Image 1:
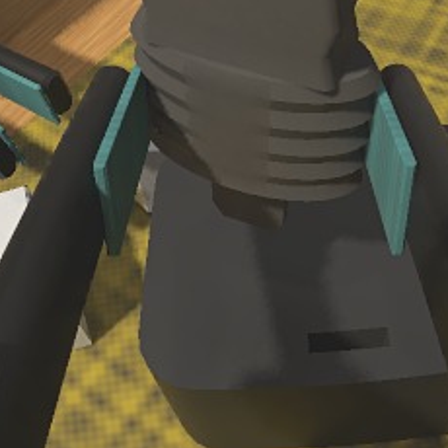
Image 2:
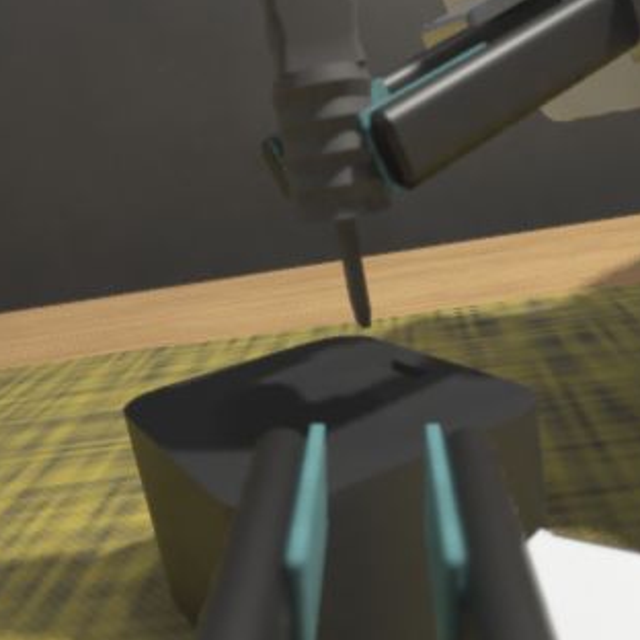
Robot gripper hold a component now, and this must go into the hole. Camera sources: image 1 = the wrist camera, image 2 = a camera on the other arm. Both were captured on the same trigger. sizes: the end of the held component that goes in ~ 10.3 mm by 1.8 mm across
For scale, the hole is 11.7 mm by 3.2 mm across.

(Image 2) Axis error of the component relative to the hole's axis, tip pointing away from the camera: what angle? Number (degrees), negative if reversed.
-4

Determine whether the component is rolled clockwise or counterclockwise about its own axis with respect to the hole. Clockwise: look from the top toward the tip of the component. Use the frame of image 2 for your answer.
clockwise

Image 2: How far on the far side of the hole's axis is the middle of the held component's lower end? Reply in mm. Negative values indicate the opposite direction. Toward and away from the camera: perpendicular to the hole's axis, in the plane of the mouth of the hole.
-18.1

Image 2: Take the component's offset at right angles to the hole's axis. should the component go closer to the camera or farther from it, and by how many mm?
farther from the camera, 18.1 mm

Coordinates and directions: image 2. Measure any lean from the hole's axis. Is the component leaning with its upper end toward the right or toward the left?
Its upper end is leaning toward the left.

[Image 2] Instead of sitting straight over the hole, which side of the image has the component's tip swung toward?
Right

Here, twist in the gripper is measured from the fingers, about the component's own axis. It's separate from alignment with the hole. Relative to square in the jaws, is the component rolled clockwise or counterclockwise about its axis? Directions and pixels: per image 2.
clockwise
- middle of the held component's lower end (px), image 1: (249, 220)
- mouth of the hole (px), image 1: (348, 340)
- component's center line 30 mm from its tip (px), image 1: (249, 60)
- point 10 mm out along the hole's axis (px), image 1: (352, 310)
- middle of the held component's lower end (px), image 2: (363, 323)
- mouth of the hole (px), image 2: (403, 368)
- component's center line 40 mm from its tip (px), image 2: (308, 26)
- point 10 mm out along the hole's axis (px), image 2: (395, 311)
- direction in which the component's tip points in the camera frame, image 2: [0.17, 0.96, 0.24]
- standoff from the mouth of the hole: 13.5 mm
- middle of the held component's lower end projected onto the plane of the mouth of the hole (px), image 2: (377, 411)
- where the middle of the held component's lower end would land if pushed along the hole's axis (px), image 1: (256, 268)

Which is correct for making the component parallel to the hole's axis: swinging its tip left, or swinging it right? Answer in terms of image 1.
right

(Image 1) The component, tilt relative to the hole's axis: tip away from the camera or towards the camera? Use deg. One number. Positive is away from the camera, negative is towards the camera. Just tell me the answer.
1

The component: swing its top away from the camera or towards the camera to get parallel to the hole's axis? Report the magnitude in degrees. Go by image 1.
away, 1°
